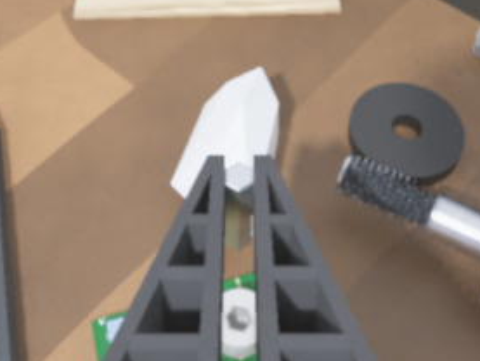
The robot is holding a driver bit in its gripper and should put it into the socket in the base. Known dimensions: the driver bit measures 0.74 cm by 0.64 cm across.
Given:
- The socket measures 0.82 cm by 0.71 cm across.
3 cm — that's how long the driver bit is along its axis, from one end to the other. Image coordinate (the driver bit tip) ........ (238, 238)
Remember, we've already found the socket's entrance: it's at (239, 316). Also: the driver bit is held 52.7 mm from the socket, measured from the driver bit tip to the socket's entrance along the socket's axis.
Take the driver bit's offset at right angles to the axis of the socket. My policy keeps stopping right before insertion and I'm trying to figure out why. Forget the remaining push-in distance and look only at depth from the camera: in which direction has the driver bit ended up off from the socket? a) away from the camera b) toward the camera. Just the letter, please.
b

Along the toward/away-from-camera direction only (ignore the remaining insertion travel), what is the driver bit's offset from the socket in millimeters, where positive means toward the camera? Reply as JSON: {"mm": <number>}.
{"mm": 0.9}

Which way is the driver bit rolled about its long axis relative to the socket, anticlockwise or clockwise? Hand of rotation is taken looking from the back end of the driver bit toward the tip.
clockwise

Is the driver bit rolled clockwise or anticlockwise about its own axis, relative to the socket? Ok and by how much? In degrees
17° clockwise

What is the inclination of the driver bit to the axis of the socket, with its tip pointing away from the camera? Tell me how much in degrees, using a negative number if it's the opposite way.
1

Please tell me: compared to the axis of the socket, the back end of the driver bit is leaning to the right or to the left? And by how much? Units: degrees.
0°
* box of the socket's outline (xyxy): [226, 304, 251, 329]
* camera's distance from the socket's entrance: 23.2 cm
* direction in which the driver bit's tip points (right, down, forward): [-0.01, 0.70, 0.72]
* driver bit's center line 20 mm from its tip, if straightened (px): (238, 197)
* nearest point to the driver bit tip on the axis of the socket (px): (240, 234)
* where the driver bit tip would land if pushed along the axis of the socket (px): (237, 319)
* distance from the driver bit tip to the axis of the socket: 1.0 mm
